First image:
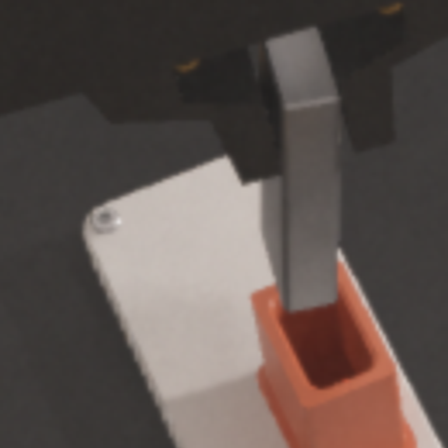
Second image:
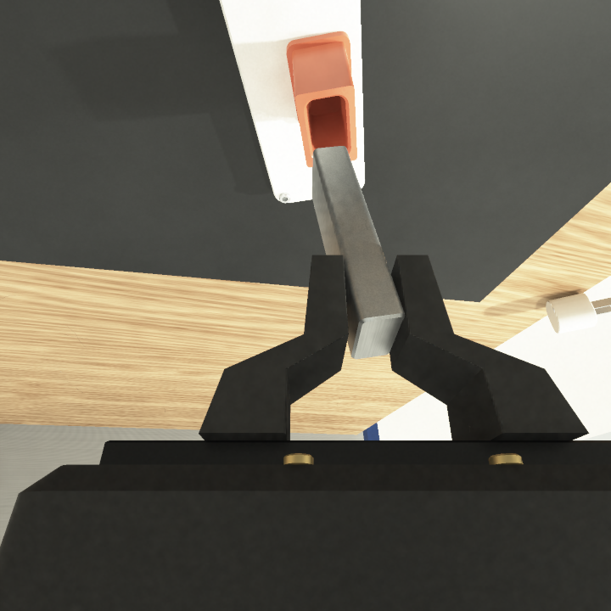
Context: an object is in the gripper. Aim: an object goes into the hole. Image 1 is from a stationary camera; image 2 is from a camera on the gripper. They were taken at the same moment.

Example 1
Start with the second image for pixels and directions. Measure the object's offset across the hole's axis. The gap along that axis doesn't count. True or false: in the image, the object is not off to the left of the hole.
False
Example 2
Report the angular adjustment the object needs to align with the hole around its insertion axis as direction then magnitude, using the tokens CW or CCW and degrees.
CCW 9
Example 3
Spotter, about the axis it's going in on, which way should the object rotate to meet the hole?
Counterclockwise
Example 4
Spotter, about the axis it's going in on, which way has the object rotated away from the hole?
Clockwise
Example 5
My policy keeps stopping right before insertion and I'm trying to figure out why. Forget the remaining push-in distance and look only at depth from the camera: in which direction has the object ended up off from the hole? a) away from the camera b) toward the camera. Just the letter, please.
b
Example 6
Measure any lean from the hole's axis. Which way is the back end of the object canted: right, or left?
It's canted right.
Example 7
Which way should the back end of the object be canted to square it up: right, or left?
It should be canted left.
